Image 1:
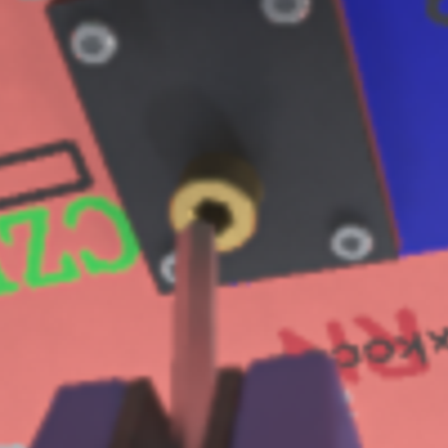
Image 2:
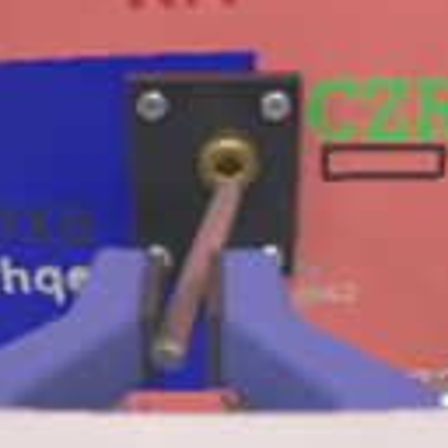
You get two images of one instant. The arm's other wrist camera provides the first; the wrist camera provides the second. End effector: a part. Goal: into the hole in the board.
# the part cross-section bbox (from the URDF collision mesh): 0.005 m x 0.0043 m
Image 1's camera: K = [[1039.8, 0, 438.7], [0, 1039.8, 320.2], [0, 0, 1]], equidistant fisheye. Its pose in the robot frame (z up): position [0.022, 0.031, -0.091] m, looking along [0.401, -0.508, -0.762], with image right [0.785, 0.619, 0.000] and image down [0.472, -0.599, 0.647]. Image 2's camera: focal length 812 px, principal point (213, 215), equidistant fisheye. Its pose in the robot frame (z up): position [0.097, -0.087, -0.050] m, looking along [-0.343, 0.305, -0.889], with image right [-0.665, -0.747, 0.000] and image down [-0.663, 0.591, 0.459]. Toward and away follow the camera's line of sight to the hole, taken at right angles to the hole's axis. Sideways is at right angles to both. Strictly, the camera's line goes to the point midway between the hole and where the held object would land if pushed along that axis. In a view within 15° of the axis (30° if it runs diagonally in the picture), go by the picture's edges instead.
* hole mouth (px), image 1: (211, 217)
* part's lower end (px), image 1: (196, 235)
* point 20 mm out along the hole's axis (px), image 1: (182, 317)
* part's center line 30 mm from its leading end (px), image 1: (194, 399)
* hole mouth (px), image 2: (228, 168)
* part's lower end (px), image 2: (229, 191)
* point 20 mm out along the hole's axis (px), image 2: (230, 213)
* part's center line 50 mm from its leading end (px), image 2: (172, 342)
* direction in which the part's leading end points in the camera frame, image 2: [0.18, -0.46, 0.87]
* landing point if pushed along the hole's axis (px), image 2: (229, 177)
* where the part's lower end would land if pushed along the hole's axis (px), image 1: (206, 204)
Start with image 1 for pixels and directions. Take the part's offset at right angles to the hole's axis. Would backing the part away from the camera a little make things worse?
No
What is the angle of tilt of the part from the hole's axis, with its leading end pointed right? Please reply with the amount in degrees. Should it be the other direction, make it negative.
-9
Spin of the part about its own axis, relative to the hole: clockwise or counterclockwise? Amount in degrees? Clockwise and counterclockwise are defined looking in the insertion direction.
Can't tell exactly from this view: somewhere between 15° clockwise and 19° counterclockwise. I'd look again from closer, or from another side.
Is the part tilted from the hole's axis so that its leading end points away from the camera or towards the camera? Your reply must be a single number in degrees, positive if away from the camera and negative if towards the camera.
6
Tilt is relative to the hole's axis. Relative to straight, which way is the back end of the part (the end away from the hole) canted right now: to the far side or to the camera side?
Camera side
